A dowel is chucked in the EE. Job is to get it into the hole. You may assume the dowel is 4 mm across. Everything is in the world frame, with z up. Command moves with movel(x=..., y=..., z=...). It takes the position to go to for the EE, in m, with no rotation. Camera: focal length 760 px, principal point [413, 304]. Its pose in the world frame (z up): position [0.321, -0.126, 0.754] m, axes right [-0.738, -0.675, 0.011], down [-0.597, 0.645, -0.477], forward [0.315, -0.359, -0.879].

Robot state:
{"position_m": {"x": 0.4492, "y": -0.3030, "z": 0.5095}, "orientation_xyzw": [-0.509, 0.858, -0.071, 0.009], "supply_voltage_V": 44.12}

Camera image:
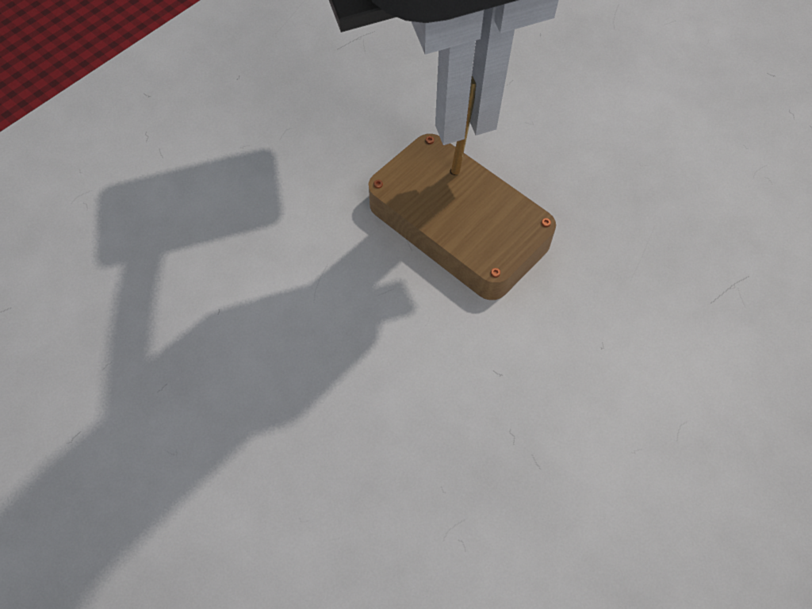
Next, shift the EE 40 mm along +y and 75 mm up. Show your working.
Now at {"x": 0.4492, "y": -0.3030, "z": 0.5095}
Move by {"x": 0.0000, "y": 0.0400, "z": 0.0750}
x: 0.4492 + 0.0000 = 0.4492
y: -0.3030 + 0.0400 = -0.2630
z: 0.5095 + 0.0750 = 0.5845
So: movel(x=0.4492, y=-0.2630, z=0.5845)
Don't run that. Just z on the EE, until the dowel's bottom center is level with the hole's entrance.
movel(x=0.4492, y=-0.3030, z=0.5083)
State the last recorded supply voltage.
44.12 V
